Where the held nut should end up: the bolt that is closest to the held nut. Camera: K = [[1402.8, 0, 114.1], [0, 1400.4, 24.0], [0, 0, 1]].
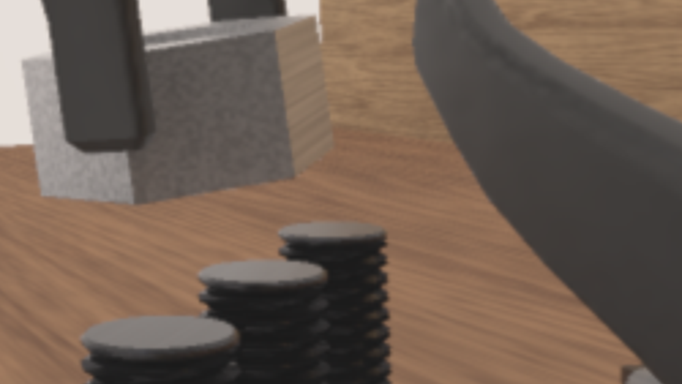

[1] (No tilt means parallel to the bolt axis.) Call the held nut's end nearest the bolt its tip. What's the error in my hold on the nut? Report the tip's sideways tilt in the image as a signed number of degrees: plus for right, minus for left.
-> 6°

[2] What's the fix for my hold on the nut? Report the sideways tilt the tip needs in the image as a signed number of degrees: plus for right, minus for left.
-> -6°

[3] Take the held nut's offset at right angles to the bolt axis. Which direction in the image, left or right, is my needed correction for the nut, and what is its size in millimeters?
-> Left, 5.2 mm

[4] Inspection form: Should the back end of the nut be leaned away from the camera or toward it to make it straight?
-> The back end should be leaned 3° away from the camera.

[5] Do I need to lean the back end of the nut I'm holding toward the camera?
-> No.

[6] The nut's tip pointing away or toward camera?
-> away
